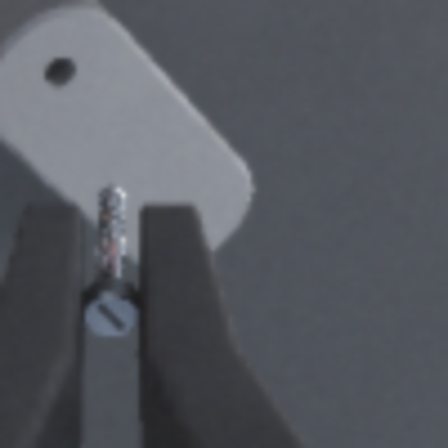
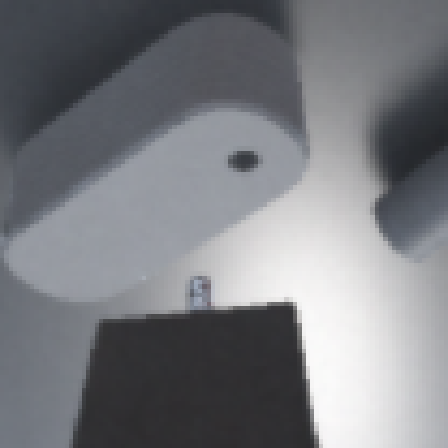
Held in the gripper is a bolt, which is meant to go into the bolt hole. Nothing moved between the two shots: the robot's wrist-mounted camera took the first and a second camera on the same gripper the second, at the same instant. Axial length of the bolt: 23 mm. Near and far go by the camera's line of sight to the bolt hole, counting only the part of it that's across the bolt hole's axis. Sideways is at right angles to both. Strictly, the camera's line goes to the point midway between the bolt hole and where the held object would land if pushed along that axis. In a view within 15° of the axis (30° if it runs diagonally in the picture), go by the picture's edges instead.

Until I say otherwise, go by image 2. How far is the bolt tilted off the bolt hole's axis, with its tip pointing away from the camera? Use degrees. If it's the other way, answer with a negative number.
22

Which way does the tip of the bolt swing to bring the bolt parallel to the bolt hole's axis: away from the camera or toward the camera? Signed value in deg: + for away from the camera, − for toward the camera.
-22

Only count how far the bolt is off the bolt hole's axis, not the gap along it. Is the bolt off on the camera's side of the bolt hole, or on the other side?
the camera's side
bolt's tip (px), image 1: (110, 196)
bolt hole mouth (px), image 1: (60, 72)
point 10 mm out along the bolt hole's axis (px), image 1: (88, 106)
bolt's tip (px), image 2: (200, 284)
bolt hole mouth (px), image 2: (244, 160)
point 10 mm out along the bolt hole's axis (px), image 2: (247, 217)
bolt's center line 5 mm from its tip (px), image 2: (200, 306)
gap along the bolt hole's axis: 0.0211 m
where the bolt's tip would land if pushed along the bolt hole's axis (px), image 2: (197, 157)
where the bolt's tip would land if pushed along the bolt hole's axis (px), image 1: (49, 114)

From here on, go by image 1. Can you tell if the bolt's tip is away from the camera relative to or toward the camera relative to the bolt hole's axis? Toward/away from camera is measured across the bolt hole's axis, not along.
away
